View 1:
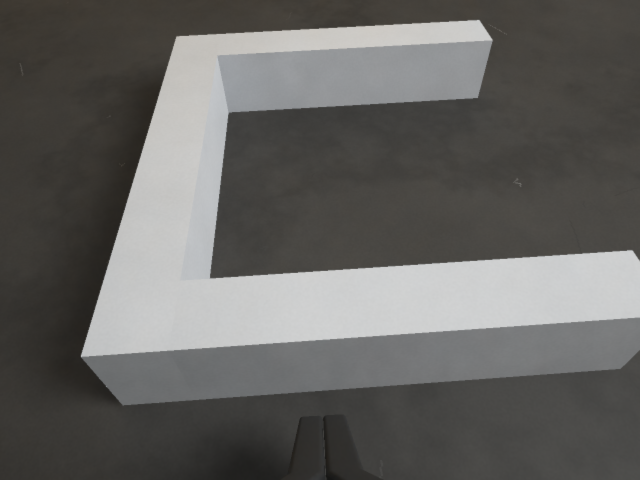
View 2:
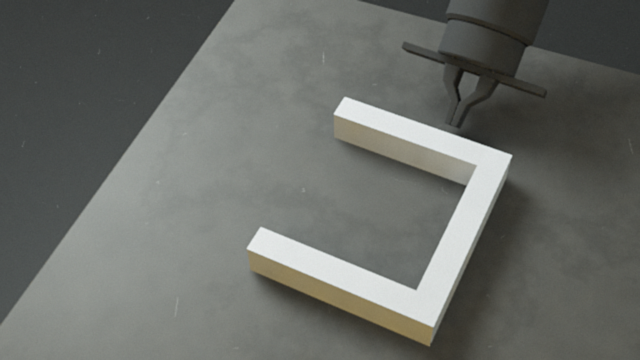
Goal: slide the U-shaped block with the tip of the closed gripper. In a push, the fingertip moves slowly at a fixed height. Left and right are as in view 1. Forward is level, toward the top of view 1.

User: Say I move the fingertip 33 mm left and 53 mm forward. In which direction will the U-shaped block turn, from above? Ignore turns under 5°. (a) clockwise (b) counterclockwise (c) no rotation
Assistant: a

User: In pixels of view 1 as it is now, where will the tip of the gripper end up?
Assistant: [216, 274]

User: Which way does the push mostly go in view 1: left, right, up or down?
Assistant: up

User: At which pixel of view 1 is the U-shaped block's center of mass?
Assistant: [297, 166]

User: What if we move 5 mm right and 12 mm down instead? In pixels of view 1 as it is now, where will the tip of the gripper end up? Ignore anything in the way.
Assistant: [344, 472]
